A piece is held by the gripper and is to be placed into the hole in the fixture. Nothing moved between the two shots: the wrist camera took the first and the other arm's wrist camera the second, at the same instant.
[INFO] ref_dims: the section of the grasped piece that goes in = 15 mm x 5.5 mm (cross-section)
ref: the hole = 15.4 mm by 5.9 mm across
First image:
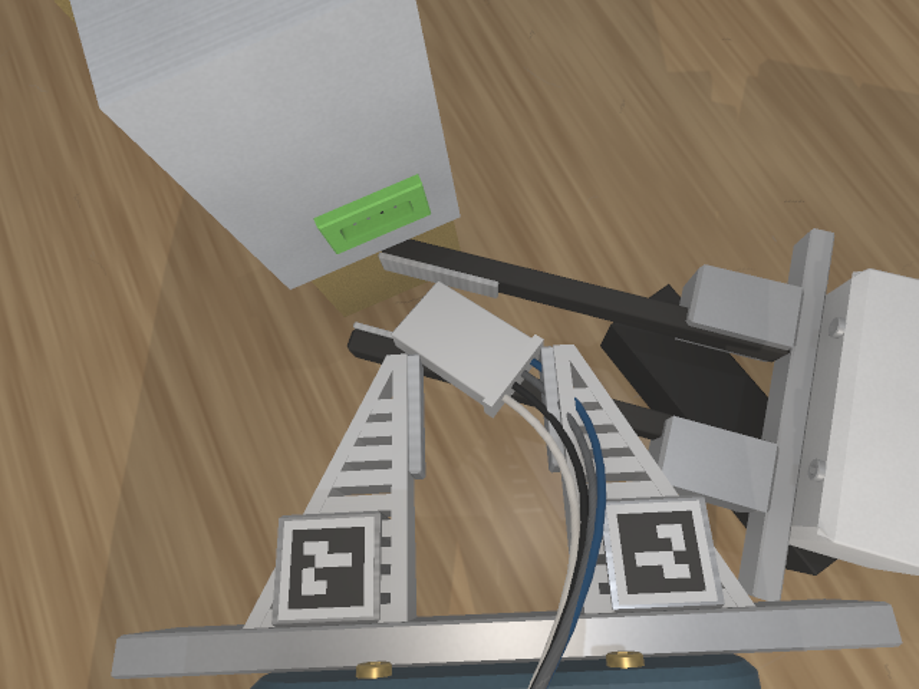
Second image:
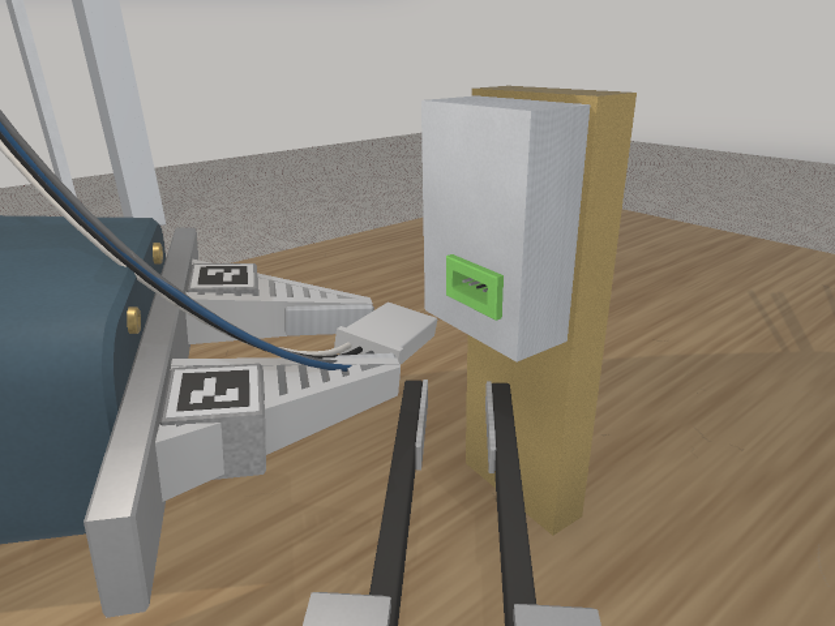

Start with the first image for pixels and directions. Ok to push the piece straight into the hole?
Not yet. Tilt the piece's tail end 31° left and 8° away from the camera, pivoting on its tip. Turn it 7° counterclockwise, as seen from its tail end. Shift the piece 4.1 mm toward the camera. Then push it straight in.
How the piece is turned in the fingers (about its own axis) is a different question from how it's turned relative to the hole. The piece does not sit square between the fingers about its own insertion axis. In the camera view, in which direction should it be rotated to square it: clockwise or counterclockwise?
Clockwise
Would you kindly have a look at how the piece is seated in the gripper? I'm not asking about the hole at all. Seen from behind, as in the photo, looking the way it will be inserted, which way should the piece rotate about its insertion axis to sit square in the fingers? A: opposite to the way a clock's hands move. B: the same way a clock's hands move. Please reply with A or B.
B
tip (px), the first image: (416, 312)
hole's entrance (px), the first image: (377, 221)
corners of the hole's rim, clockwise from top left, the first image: (338, 229), (409, 199), (414, 213), (346, 242)
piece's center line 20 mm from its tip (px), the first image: (497, 365)
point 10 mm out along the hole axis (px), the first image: (395, 262)
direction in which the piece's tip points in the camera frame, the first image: [-0.79, -0.51, 0.34]
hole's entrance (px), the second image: (469, 287)
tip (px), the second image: (410, 319)
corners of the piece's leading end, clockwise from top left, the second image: (387, 301), (438, 318), (434, 336), (384, 319)
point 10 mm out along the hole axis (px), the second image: (440, 295)
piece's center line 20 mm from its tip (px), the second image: (375, 344)
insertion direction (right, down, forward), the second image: [0.82, -0.26, 0.51]
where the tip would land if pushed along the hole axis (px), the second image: (469, 300)
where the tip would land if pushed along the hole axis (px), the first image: (382, 230)
